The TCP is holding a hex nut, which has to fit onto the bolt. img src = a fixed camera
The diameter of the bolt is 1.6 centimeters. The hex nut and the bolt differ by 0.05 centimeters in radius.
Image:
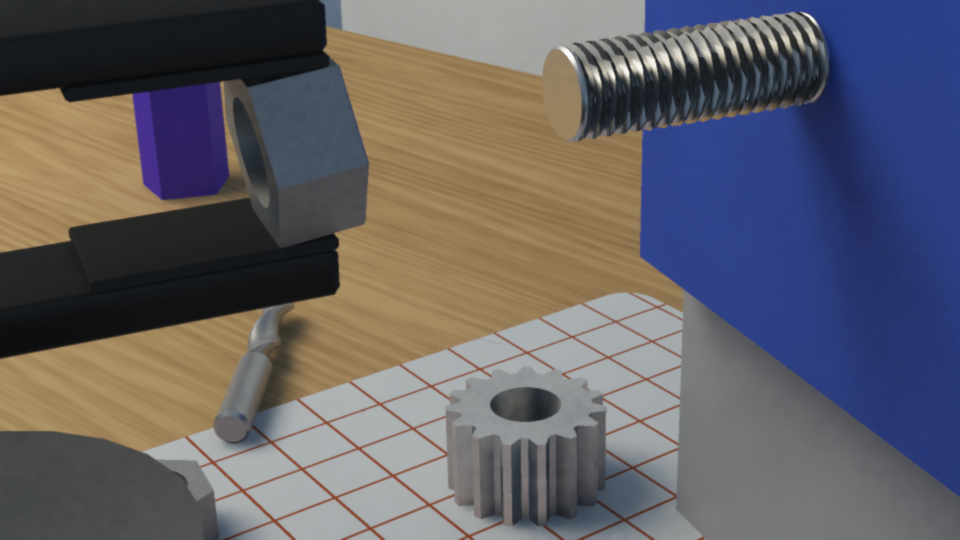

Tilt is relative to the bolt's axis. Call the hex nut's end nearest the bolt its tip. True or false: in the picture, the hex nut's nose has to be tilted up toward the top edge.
False
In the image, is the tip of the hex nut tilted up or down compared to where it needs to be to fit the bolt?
up
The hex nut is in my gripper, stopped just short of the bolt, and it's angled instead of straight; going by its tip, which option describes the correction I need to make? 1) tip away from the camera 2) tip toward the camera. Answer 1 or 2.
1
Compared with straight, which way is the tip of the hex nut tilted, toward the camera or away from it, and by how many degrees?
Toward the camera, 2.5°
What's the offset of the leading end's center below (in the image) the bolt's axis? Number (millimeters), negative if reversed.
0.2
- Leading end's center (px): [337, 129]
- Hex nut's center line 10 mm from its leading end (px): [274, 146]
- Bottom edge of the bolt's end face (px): [567, 139]
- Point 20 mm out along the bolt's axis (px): [444, 112]
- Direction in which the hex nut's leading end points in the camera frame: [0.92, -0.28, 0.29]
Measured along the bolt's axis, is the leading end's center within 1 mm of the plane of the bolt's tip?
No
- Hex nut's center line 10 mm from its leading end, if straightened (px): [273, 139]
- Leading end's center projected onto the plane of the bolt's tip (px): [560, 95]
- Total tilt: 6.5°
